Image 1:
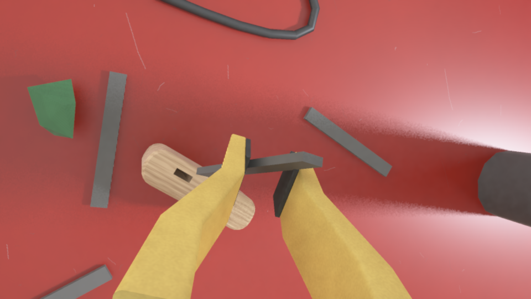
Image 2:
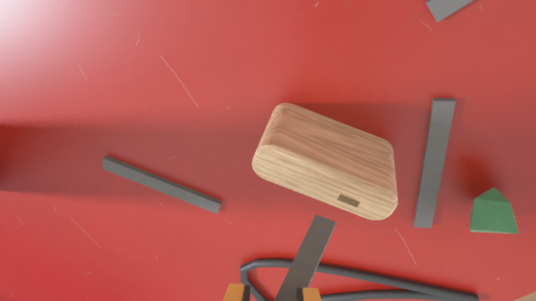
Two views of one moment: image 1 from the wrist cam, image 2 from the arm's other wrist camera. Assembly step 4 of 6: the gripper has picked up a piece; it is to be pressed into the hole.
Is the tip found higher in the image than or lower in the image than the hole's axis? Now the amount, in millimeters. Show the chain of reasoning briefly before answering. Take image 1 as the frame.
Tip at x=204, y=172, hole at x=183, y=175
Gap along the axis ≈ 9.3 mm
Pushed straight in, it lands at x=202, y=170
Its miss has a component of 4.3 px toward the top of the picture
Scale that way ≈ 1.84 px/mm
Offset = 4.3 / 1.84 = 2.3 mm
Final answer: Higher, 2.3 mm

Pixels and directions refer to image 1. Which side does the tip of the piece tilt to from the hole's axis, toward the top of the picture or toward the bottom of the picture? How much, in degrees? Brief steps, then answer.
Tip at x=204, y=172
50 mm back along its center line: x=260, y=165
If it were straight, that would be at x=224, y=192
The difference has a component of 23.1 px toward the top of the picture
At about 2.44 px/mm, that's 23.1 / 2.44 = 9.5 mm
Its back end leans asin(9.5 / 50) = 11° that way, so its tip points toward the bottom of the picture
Final answer: Down, 11 degrees

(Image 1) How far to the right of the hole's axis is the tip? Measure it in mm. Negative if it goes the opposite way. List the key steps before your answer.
Tip at x=204, y=172, hole at x=183, y=175
Gap along the axis ≈ 9.3 mm
Pushed straight in, it lands at x=202, y=170
Its miss has a component of 19.1 px to the right
Scale that way ≈ 1.88 px/mm
Offset = 19.1 / 1.88 = 10.2 mm
Final answer: 10.2

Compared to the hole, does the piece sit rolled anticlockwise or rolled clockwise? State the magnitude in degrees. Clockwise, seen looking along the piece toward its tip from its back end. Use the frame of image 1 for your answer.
Anticlockwise, 17 degrees

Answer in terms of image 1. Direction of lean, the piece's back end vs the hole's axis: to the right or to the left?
Right

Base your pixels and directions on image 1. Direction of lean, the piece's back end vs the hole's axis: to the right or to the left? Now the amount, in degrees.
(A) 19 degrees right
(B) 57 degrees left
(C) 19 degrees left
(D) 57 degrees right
A
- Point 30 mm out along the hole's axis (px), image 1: x=189, y=186
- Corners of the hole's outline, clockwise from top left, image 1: x=177, y=167, x=193, y=176, x=189, y=183, x=173, y=174
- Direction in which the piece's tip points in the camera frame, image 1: [-0.59, 0.10, 0.80]
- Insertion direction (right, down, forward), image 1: [-0.31, -0.10, 0.95]
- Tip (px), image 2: x=325, y=220
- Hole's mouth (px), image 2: x=348, y=200
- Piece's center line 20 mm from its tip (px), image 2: x=307, y=258
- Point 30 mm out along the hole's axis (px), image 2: x=345, y=251
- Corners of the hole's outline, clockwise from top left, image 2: x=340, y=194, x=360, y=201, x=357, y=207, x=336, y=199
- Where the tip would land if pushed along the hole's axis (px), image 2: x=327, y=206
